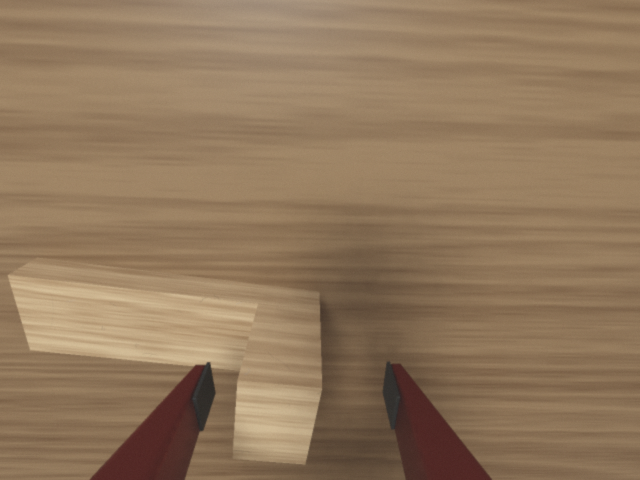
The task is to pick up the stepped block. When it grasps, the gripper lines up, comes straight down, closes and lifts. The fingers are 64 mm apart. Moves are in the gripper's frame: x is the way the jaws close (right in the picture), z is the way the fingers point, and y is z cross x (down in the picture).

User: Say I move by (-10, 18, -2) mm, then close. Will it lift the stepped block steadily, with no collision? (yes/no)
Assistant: yes
